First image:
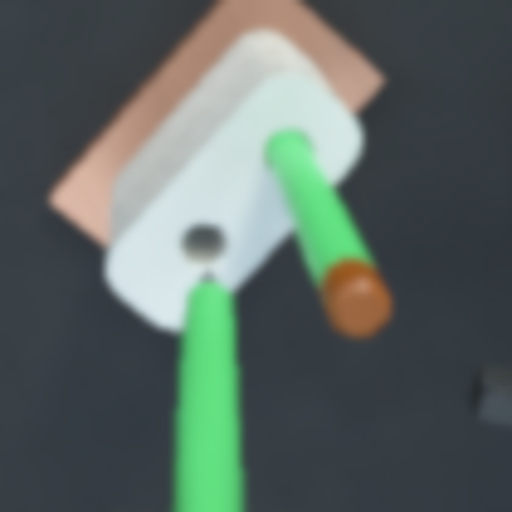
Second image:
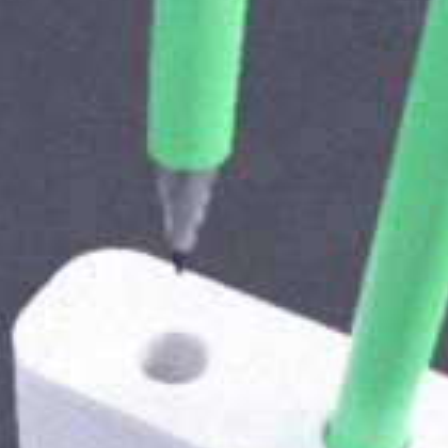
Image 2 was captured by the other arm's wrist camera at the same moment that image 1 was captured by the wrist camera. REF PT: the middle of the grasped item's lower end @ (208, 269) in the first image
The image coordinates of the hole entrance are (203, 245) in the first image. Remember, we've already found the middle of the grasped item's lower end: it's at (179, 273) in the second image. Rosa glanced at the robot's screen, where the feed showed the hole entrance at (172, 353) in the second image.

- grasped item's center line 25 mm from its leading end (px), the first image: (208, 326)
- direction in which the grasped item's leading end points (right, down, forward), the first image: [0.00, -0.30, 0.95]
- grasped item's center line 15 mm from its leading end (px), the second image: (188, 152)
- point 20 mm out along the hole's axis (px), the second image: (183, 215)
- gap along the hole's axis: 12.2 mm
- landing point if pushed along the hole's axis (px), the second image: (172, 354)
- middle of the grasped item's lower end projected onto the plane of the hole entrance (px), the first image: (204, 245)

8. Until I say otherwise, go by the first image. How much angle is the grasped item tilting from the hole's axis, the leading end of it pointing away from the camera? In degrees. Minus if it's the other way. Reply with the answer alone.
1

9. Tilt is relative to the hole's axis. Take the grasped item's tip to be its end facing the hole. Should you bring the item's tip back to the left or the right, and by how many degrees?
The left, 3°

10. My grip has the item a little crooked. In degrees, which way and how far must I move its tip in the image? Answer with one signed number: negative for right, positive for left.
3°

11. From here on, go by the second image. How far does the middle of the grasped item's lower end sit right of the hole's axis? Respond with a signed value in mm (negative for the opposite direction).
0.0
